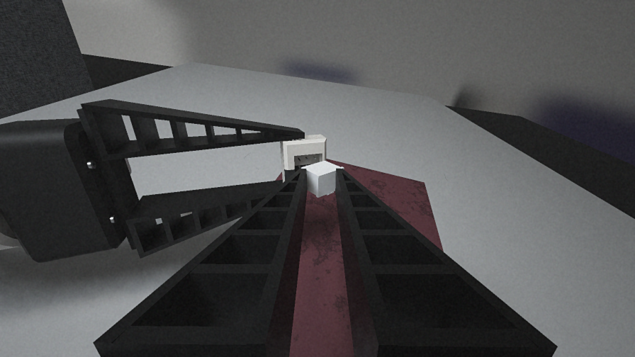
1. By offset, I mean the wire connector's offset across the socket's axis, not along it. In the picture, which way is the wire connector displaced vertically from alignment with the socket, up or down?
Down

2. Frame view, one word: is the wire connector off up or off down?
down

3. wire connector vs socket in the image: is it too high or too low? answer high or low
low

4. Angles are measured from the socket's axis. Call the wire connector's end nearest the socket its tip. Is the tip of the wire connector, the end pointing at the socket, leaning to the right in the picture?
No

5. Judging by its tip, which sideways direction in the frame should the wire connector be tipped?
Right

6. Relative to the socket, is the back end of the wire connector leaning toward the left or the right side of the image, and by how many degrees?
Toward the right side, 23 degrees
